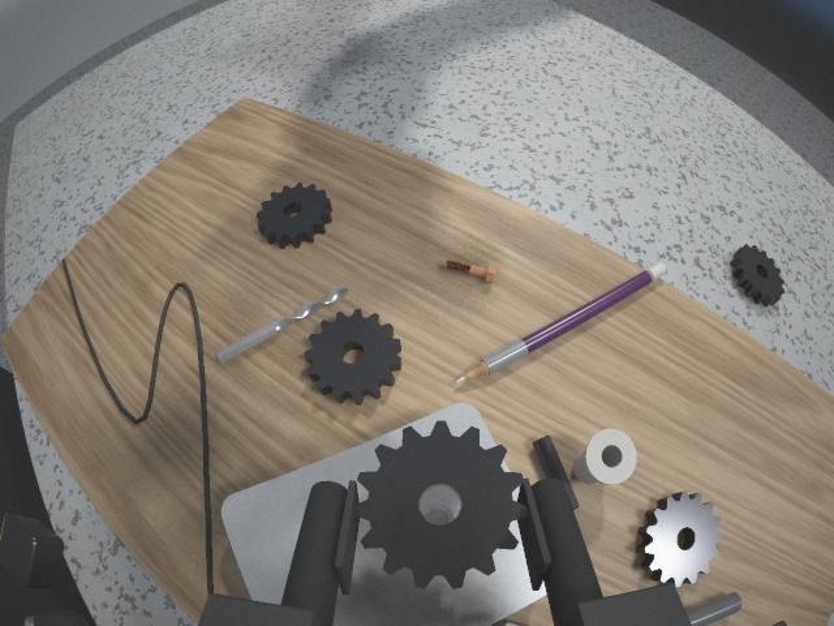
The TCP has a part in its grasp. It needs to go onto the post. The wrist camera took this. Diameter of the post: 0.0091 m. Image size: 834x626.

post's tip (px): (437, 519)
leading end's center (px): (440, 505)
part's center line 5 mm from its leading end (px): (440, 505)
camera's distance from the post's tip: 11.4 cm
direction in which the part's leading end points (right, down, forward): [0.04, 0.46, 0.88]
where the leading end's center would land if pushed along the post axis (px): (439, 506)
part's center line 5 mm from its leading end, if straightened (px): (441, 505)
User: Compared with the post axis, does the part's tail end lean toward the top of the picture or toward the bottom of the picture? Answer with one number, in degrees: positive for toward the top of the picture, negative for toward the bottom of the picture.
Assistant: -1
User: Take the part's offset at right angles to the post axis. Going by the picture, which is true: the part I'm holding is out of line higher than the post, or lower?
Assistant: higher
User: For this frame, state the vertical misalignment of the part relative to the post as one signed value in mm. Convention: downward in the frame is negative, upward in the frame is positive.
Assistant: +3.6 mm
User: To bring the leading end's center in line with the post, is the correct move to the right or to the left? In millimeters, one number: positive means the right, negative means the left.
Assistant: -0.7
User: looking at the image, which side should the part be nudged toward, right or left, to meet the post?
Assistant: left
